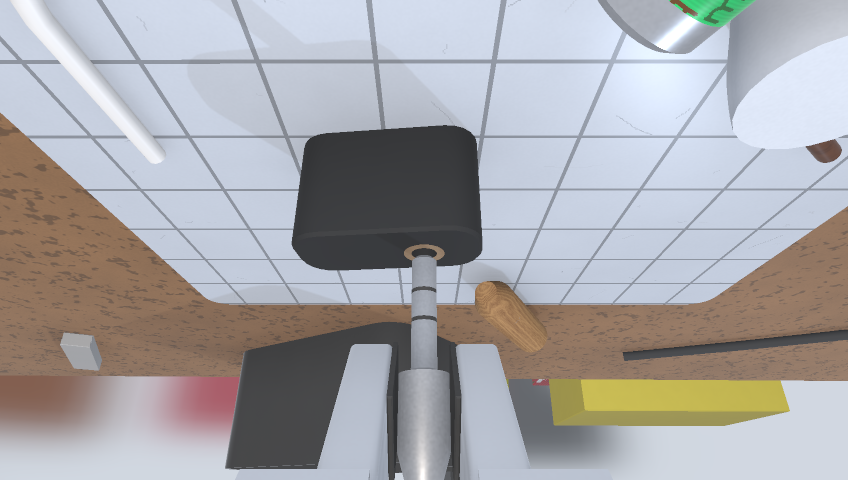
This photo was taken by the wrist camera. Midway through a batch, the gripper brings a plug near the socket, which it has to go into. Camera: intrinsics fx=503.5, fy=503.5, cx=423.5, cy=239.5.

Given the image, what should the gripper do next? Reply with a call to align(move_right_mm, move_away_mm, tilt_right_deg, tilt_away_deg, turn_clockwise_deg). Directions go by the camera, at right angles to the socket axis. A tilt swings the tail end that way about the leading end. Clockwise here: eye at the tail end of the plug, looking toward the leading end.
align(0.0, 0.0, 0, -1, 0)
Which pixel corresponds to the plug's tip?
(424, 258)
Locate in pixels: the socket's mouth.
(424, 253)
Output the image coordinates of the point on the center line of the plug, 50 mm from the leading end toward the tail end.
(423, 466)
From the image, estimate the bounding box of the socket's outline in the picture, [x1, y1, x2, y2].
[411, 247, 436, 258]
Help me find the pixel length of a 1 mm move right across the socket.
3.8
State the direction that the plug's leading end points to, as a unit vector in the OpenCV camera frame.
[0.00, -0.90, 0.44]
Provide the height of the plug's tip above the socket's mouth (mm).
1 mm
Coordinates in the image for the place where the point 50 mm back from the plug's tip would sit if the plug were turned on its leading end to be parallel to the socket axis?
(424, 466)
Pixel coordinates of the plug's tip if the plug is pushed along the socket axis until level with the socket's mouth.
(424, 253)
